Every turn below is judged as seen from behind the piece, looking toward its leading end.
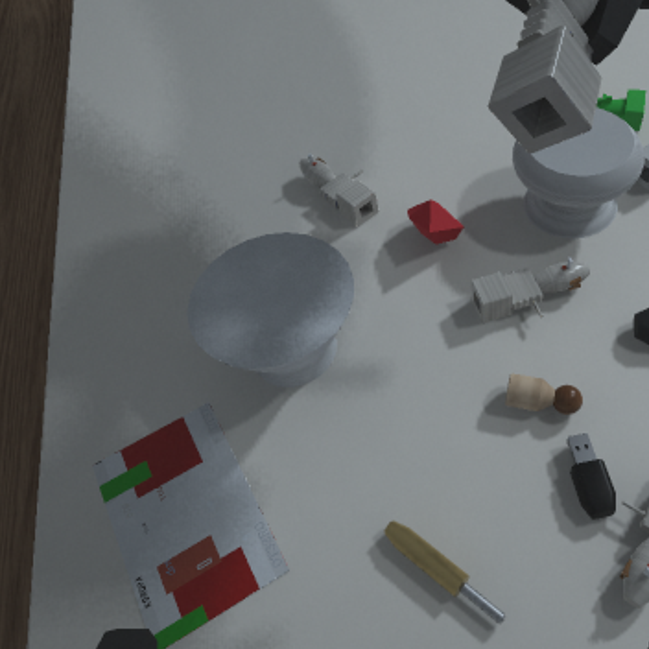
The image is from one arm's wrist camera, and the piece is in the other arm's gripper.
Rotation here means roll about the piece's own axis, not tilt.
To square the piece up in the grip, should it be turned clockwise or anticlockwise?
clockwise
